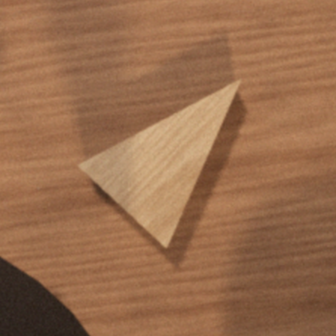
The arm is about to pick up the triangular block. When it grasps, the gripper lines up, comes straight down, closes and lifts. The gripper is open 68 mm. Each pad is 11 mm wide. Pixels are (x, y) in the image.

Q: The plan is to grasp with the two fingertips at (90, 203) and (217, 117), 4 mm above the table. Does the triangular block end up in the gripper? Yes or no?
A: No
